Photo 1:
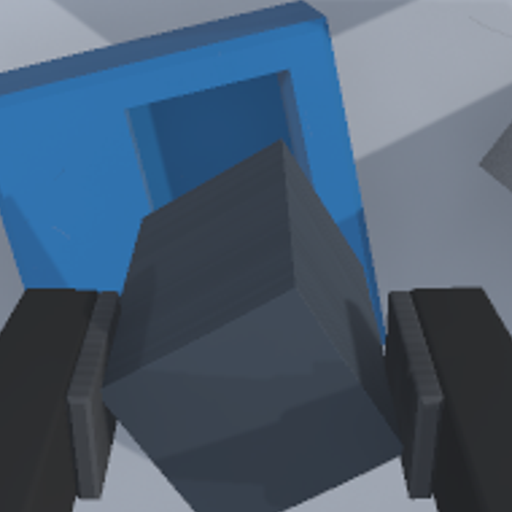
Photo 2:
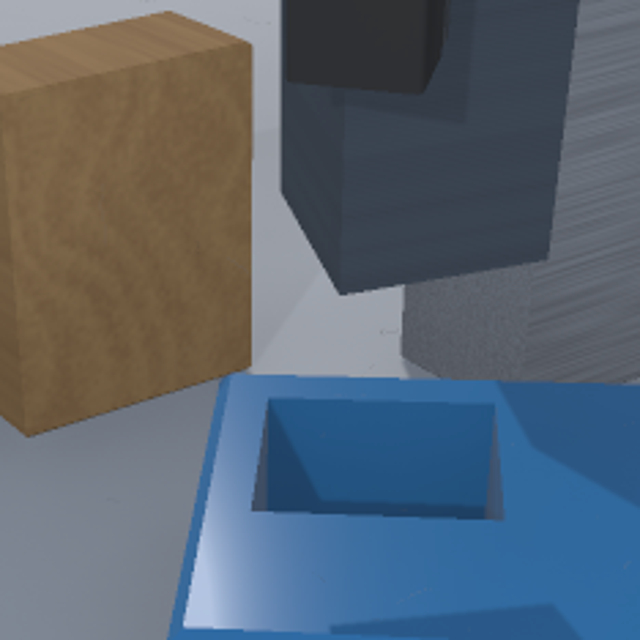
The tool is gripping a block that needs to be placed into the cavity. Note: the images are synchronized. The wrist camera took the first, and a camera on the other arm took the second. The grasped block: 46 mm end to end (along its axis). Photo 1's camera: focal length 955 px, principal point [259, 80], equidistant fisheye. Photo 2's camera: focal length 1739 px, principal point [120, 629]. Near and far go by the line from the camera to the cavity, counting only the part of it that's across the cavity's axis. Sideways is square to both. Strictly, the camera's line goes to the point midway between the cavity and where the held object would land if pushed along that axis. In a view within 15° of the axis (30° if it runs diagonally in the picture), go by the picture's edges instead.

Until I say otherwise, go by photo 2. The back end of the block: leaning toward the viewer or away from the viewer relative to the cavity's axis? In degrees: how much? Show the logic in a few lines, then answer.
If it were straight, the block would be seen about 69° from end-on
It's seen about 60° from end-on
Its back end leans 69 - 60 = 9° toward the viewer, so its tip points away from the viewer
Final answer: toward, 9 degrees
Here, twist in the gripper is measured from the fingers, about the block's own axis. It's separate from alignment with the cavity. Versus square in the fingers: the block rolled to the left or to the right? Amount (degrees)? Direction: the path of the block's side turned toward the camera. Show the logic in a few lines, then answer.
Across its tip, its midline runs from [308, 241] to [508, 207]
Square in the fingers, that would run from [307, 212] to [513, 237]
So it's rolled about 31° to the right
Final answer: right, 31 degrees
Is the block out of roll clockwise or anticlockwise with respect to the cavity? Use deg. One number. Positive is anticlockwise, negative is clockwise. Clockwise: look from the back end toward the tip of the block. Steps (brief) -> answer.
Across its tip, its midline runs from [308, 241] to [508, 207]
Matched to the cavity, that would run from [304, 223] to [515, 225]
So it's rolled about 19° anticlockwise
Final answer: 19
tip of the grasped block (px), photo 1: [253, 243]
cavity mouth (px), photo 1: [225, 167]
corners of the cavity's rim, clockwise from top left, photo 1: [123, 109], [289, 68], [321, 221], [164, 262]
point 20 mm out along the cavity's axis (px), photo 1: [241, 208]
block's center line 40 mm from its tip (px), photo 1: [254, 396]
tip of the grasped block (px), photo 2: [408, 224]
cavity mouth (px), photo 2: [378, 455]
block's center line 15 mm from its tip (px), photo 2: [416, 98]
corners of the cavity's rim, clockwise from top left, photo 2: [267, 397], [495, 404], [504, 520], [250, 511]
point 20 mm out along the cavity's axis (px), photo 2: [386, 301]
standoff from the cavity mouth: 29.3 mm
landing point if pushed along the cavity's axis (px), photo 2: [395, 455]
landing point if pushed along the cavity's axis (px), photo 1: [227, 178]
